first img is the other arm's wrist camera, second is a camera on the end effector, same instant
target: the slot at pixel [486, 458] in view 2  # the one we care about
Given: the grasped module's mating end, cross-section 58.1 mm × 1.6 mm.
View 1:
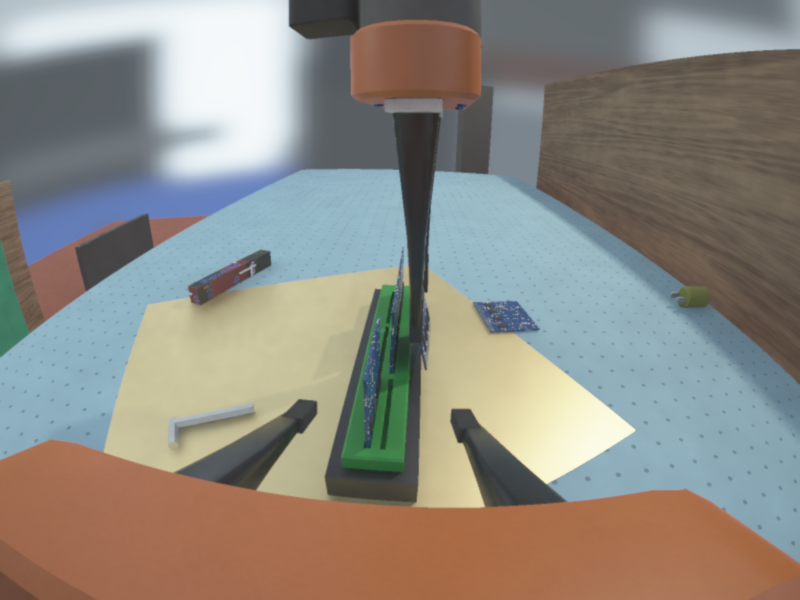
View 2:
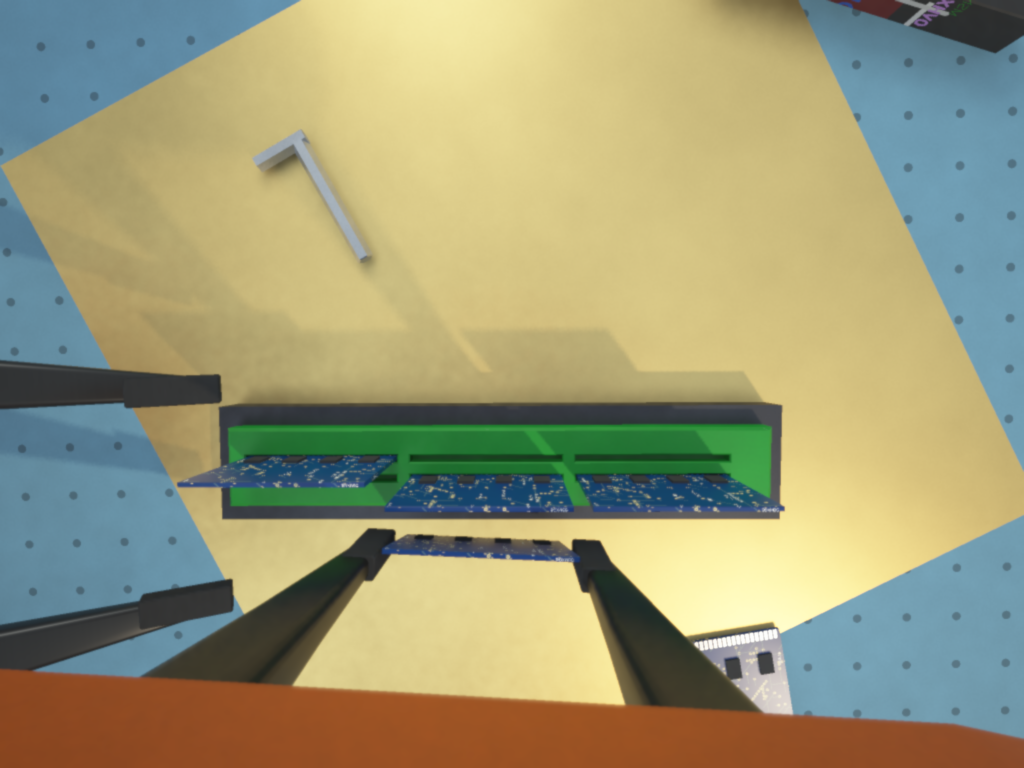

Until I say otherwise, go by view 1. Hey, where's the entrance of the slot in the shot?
(384, 347)

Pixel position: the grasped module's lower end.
(428, 346)

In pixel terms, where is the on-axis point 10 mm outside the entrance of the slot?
(384, 335)

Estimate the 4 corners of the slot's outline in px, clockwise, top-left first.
(385, 326), (389, 326), (381, 373), (377, 372)

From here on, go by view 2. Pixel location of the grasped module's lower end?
(483, 539)

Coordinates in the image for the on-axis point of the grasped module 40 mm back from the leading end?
(481, 551)

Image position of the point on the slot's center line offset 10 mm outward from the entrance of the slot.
(484, 463)

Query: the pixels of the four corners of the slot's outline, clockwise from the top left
(409, 455), (562, 455), (562, 462), (409, 462)

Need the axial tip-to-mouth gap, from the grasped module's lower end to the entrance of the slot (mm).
3.3 mm

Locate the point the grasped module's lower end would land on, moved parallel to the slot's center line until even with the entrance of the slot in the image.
(483, 536)

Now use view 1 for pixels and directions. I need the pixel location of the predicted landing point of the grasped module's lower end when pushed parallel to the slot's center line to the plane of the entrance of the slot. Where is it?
(428, 350)

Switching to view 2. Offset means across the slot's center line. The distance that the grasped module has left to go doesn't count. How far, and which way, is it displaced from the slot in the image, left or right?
0.9 mm left

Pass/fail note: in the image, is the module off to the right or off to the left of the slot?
Off to the left

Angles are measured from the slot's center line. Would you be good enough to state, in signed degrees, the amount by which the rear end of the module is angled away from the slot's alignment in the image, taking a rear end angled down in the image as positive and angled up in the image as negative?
-14°

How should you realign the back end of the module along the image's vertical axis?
Tilt it down

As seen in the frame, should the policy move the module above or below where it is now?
Above

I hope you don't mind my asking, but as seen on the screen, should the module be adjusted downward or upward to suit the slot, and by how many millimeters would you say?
Upward, 30.6 mm

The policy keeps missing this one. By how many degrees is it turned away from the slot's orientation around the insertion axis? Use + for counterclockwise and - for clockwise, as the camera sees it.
-3°

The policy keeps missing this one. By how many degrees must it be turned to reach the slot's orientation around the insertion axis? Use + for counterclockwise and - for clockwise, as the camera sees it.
3°

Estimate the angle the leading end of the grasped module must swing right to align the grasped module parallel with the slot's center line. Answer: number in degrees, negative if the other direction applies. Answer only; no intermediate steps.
3

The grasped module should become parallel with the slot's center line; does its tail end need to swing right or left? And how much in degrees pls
Left, 3 degrees
